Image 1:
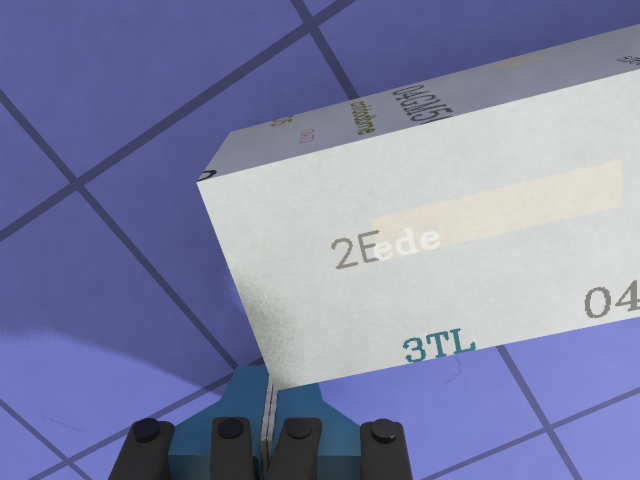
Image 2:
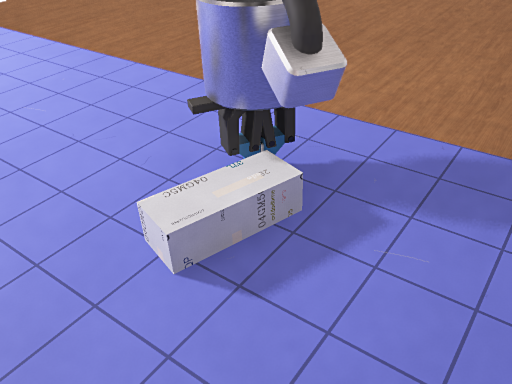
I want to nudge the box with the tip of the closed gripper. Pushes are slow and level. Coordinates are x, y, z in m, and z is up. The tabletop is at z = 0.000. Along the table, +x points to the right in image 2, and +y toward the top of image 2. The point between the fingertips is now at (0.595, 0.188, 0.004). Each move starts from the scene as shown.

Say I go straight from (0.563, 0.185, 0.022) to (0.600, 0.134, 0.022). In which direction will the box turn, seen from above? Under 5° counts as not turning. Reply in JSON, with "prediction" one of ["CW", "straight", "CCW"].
{"prediction": "CW"}

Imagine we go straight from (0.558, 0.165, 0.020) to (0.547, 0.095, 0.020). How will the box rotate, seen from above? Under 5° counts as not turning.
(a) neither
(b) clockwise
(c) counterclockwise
c

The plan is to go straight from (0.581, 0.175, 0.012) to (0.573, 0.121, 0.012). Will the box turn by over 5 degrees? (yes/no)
yes

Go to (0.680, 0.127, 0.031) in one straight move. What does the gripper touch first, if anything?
The box

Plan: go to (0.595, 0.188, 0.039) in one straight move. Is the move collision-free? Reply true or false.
true

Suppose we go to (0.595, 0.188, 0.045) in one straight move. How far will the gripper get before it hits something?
All the way

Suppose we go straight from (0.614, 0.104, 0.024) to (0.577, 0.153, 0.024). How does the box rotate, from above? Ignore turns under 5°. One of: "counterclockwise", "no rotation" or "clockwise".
counterclockwise

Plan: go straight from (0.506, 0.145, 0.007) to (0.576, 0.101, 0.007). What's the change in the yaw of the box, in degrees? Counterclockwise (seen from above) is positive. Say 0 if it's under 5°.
44

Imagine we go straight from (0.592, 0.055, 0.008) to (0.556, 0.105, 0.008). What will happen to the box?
It slides, and turns clockwise by about 20° (seen from above).

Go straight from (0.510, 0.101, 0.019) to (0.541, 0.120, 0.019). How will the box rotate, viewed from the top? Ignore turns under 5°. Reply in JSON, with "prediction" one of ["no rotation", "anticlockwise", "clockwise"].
{"prediction": "clockwise"}

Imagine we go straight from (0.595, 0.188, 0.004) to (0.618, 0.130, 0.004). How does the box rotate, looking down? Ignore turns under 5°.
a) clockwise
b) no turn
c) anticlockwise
a

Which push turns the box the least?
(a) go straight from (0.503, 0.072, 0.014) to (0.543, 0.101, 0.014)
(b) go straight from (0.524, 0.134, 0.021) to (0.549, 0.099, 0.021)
(a)

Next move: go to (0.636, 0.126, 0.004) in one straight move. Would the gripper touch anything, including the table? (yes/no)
yes
